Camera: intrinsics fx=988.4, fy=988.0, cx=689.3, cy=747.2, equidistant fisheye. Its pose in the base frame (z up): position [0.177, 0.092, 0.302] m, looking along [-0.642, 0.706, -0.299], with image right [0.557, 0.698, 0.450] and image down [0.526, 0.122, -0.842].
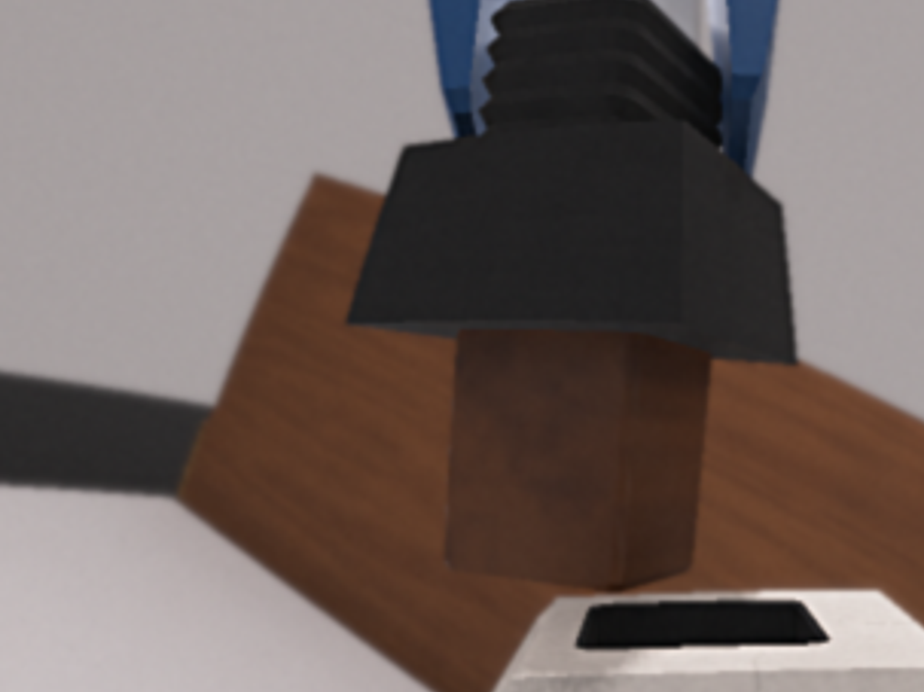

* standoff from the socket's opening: 3.9 mm
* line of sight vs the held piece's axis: 81°

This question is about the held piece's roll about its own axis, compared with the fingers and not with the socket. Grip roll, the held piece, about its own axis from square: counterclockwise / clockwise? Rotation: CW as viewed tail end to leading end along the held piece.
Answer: clockwise

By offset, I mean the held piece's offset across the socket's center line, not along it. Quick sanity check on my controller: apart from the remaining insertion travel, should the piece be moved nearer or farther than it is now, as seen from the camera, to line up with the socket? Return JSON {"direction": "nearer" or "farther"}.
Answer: {"direction": "nearer"}

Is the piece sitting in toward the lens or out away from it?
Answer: out

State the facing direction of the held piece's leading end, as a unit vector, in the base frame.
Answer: [0.24, 0.28, -0.93]
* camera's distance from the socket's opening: 9.2 cm

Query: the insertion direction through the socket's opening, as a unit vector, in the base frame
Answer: [0.30, 0.36, -0.88]

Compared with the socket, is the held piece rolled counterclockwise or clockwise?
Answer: clockwise

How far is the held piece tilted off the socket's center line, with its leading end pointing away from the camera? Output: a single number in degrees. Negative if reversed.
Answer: 0

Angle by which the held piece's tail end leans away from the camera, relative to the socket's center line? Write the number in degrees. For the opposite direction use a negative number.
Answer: 0

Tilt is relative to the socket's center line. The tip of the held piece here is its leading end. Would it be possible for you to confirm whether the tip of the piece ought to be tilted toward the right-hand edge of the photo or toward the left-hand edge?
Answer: It ought to be tilted toward the right-hand edge.
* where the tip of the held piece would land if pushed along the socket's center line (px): (574,608)
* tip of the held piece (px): (572,569)

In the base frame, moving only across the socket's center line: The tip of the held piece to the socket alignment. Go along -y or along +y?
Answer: +y
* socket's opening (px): (699,621)
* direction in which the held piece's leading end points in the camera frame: [-0.09, 0.94, 0.32]
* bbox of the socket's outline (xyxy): [578, 599, 828, 650]
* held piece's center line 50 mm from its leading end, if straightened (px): (558,84)

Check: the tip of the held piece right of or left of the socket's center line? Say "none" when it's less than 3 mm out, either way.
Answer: left
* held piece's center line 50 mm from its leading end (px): (615,84)
